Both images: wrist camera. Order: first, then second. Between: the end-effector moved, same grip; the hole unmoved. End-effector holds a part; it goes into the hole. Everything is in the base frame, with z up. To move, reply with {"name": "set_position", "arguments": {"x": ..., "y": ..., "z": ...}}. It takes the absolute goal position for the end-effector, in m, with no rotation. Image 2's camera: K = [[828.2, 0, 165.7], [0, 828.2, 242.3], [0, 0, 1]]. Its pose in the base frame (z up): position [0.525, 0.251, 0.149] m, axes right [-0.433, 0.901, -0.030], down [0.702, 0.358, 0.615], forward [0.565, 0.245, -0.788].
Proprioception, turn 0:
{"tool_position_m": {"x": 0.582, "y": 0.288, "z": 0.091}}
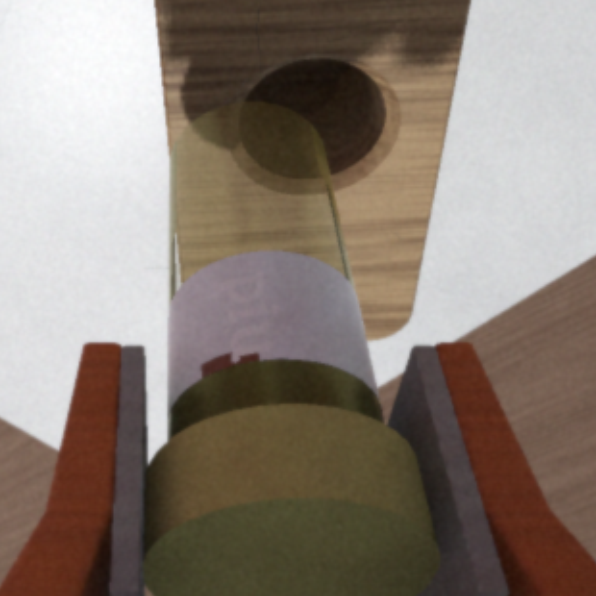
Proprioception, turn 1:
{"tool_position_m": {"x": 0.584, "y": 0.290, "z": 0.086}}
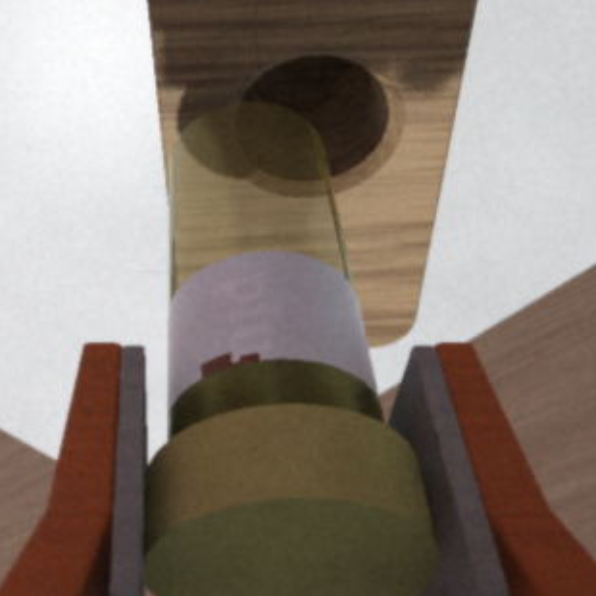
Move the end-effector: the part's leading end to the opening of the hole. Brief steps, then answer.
Now at {"x": 0.584, "y": 0.290, "z": 0.086}
Move by {"x": -0.006, "y": 0.009, "z": -0.007}
x: 0.584 - 0.006 = 0.578
y: 0.290 + 0.009 = 0.299
z: 0.086 - 0.007 = 0.079
=> {"name": "set_position", "arguments": {"x": 0.578, "y": 0.299, "z": 0.079}}
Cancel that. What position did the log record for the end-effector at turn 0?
{"x": 0.582, "y": 0.288, "z": 0.091}
